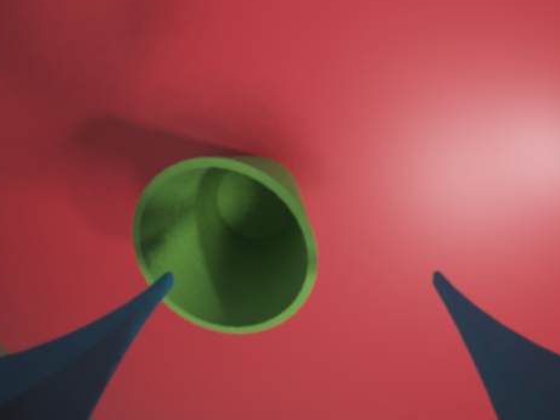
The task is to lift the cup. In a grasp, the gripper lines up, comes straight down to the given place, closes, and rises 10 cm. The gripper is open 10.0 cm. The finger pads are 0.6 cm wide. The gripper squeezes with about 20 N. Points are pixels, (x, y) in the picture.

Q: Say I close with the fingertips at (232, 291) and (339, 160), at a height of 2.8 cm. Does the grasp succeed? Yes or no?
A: Yes
